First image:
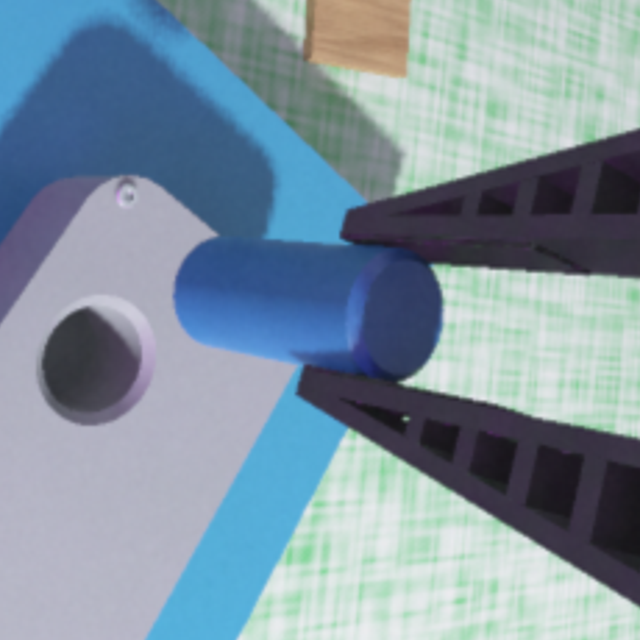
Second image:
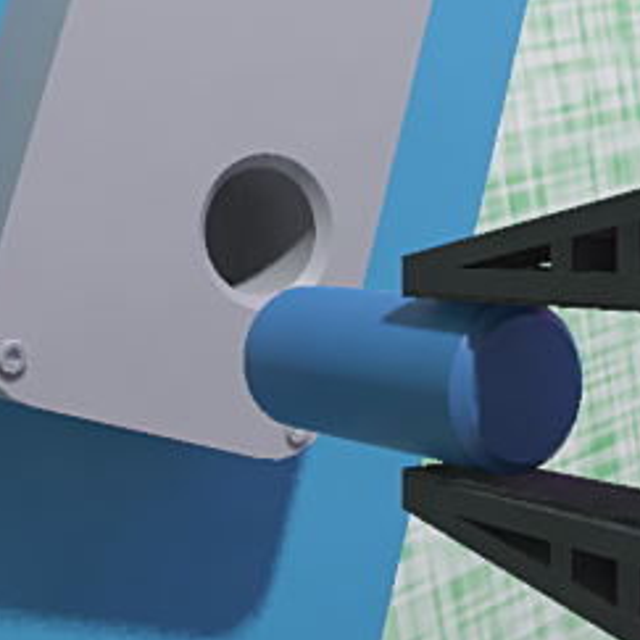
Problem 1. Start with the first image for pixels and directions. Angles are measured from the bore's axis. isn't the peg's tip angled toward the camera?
yes
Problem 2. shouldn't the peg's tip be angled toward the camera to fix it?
no
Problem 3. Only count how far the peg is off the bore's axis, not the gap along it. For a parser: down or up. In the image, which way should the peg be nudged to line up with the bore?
down
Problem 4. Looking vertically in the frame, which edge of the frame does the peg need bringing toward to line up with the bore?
The bottom edge
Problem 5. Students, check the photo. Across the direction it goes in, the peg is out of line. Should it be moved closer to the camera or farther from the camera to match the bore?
Closer
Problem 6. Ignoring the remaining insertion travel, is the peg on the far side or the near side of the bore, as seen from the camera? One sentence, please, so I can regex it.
It is on the far side.
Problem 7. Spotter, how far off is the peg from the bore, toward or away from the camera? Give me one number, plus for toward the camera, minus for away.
-8.6 mm
